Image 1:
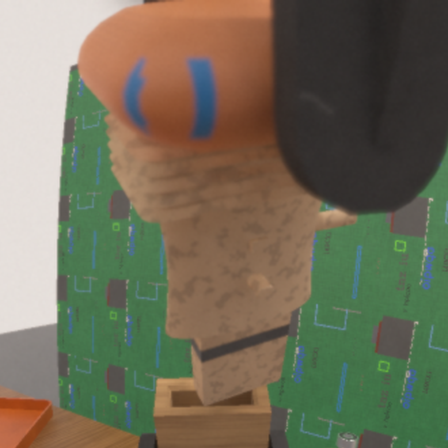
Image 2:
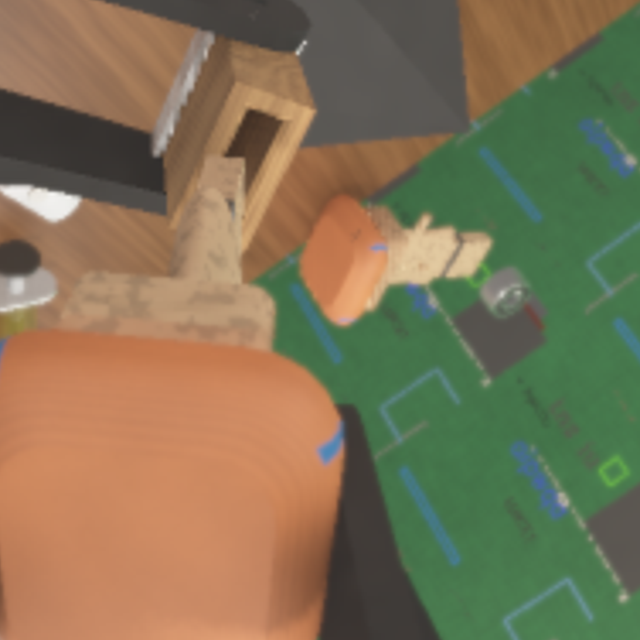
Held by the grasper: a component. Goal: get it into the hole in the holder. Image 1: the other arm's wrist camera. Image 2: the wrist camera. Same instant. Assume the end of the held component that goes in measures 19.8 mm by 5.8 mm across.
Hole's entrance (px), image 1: (211, 395)
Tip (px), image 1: (237, 384)
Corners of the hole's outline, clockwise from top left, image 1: (170, 388), (252, 385), (254, 402), (169, 404)
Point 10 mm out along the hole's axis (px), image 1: (211, 362)
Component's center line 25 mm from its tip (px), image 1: (241, 306)
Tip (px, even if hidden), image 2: (224, 212)
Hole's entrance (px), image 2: (240, 170)
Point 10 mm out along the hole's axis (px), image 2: (246, 202)
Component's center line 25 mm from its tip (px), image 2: (204, 293)
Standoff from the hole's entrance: 4 mm
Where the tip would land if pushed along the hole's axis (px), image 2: (222, 201)
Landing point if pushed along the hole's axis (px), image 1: (237, 395)

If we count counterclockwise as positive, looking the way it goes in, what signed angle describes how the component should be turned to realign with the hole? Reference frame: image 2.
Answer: -21°

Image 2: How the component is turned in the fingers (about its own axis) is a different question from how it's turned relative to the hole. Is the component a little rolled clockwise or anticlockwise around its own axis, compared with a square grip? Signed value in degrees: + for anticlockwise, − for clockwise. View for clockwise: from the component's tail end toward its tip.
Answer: 0

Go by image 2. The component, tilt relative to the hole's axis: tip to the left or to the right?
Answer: Right

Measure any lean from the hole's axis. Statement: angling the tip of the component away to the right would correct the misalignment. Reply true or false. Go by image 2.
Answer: false

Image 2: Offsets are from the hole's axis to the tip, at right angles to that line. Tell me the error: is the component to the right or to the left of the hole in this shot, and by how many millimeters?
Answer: To the left, 4 millimeters

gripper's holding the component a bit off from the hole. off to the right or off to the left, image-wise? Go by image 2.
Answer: to the left

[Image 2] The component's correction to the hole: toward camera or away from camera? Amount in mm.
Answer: Toward camera, 5 mm.

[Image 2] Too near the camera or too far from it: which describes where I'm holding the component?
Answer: Too far from it.

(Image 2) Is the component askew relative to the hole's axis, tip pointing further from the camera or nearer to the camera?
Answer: Further
